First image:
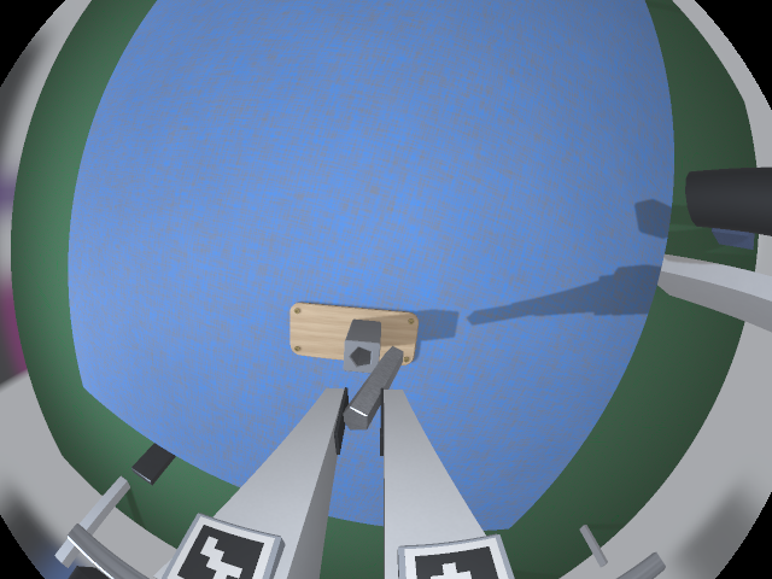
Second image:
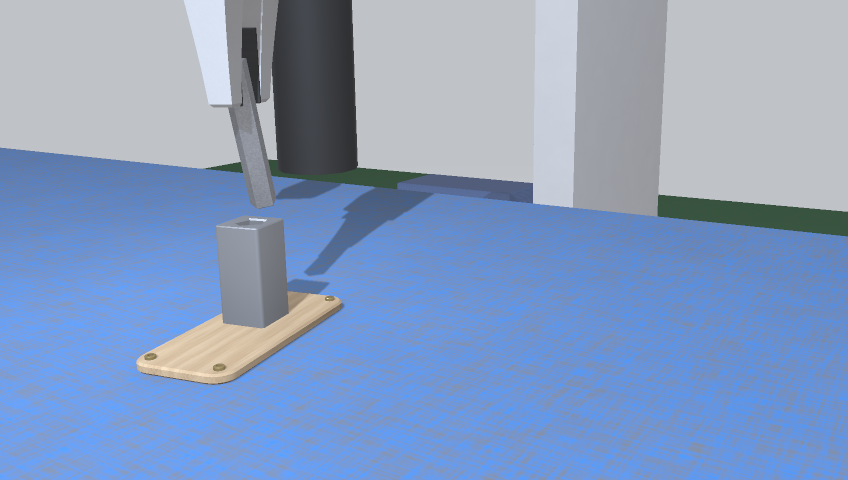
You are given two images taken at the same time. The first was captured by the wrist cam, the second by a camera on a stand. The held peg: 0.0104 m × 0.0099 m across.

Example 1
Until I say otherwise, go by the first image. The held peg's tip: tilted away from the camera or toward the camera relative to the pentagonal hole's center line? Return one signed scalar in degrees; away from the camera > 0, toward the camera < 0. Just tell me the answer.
0
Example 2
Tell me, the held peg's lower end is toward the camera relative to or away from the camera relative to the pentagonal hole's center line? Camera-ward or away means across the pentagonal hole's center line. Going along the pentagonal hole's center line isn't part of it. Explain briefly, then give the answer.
The first image: tip at [395, 355], pentagonal hole at [361, 357]
The second image: tip at [264, 203], pentagonal hole at [249, 221]
Let g be the gap along the axis, d the offset away from the first image's camera, and s the offset to the right in the first image
s ≈ 17.7 mm
In the first image it looks -4.1 mm out along the axis: 0.43 g + 0.89 d - 0.13 s = -4.1
In the second image it looks 7.0 mm out along the axis: 0.98 g - 0.11 d + 0.18 s = 7.0
Solving: g = 3.5 mm, d = -3.7 mm
Answer: Toward
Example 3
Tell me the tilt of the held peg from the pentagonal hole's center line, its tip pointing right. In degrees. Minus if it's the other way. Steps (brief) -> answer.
Tip at [395, 355]
50 mm back along its center line: [362, 407]
If it were straight, that would be at [400, 412]
The difference has a component of 38.4 px left
At about 2.79 px/mm, that's 38.4 / 2.79 = 13.8 mm
Its tail end leans asin(13.8 / 50) = 16° that way, so its tip points right
Answer: 16
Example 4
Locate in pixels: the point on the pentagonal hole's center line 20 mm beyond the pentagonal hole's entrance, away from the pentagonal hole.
[358, 375]
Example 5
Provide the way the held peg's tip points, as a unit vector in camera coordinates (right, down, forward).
[0.28, -0.20, 0.94]
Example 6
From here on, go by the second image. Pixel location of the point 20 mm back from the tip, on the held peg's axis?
[253, 157]
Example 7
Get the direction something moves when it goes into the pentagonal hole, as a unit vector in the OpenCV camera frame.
[0.02, 0.97, 0.23]
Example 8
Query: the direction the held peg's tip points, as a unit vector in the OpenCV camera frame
[0.11, 0.87, 0.47]
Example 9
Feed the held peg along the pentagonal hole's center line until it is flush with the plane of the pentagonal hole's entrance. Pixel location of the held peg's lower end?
[264, 211]
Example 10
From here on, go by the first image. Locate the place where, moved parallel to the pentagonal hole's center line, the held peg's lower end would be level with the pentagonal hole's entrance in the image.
[394, 352]
